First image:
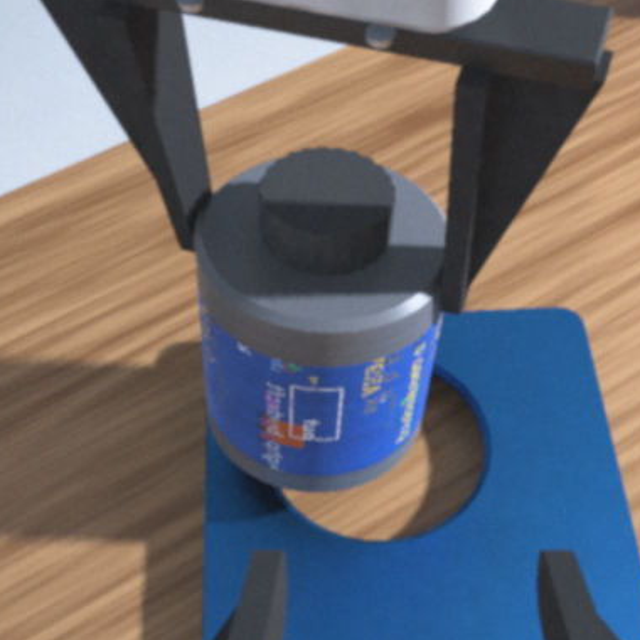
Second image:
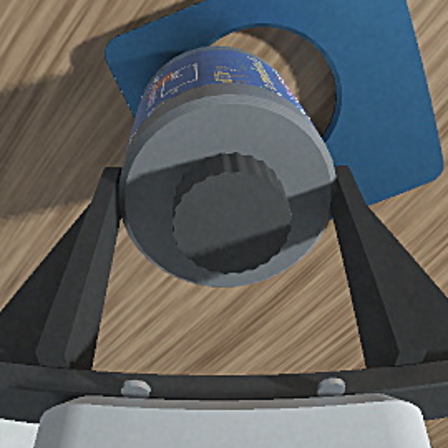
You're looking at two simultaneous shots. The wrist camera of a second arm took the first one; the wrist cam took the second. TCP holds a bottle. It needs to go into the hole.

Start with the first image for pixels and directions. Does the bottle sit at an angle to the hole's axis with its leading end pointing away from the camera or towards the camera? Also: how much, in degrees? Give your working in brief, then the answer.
Leading end at (314, 408)
50 mm back along its center line: (322, 281)
If it were straight, that would be at (310, 293)
The difference has a component of 12.9 px away from the camera
At about 3.13 px/mm, that's 12.9 / 3.13 = 4.1 mm
Its back end leans asin(4.1 / 50) = 5° that way, so its leading end points towards the camera
Answer: 5° towards
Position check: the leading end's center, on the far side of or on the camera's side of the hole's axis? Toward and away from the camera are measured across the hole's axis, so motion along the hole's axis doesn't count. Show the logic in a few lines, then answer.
The first image: leading end at (314, 408), hole at (376, 440)
The second image: leading end at (216, 122), hole at (260, 104)
Let g be the gap along the axis, d the offset away from the first image's camera, and s the offset to the right in the first image
s ≈ -18.1 mm
In the first image it looks 8.1 mm out along the axis: 0.53 g + 0.85 d + 0.05 s = 8.1
In the second image it looks 2.6 mm out along the axis: 0.41 g - 0.91 d - 0.04 s = 2.6
Solving: g = 11.8 mm, d = 3.2 mm
Answer: Far side
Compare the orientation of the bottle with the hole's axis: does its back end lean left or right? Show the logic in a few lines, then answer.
Leading end at (314, 408)
50 mm back along its center line: (322, 281)
If it were straight, that would be at (310, 293)
The difference has a component of 11.2 px right
At about 4.09 px/mm, that's 11.2 / 4.09 = 2.7 mm
Its back end leans asin(2.7 / 50) = 3° that way, so its leading end points left
Answer: Right
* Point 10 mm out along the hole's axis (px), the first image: (377, 421)
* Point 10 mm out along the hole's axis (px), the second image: (263, 114)
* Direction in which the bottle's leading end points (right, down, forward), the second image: [0.00, -0.31, 0.95]
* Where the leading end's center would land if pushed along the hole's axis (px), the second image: (216, 109)
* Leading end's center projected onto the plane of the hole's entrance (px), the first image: (315, 430)
